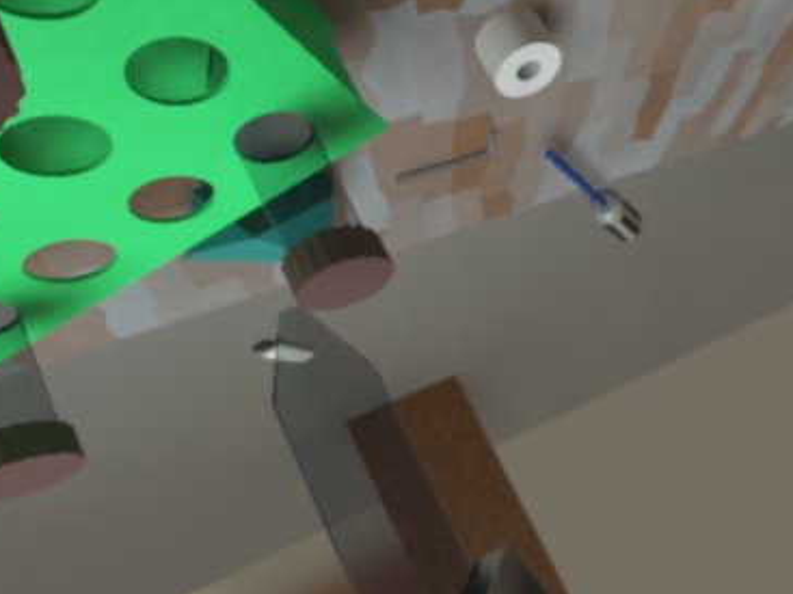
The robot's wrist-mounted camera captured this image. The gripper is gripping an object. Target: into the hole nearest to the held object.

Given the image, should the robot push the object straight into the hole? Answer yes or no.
Yes. It's lined up and straight, so slide it straight in.

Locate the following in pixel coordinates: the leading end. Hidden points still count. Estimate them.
(291,312)

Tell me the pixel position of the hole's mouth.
(179,73)

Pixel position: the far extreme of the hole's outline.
(194,104)

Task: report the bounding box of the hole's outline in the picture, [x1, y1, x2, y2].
[124, 36, 230, 105]

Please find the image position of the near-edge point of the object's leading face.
(289,307)

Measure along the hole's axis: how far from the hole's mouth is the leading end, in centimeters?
5.96 cm

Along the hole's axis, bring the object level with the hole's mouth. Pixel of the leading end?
(179,72)
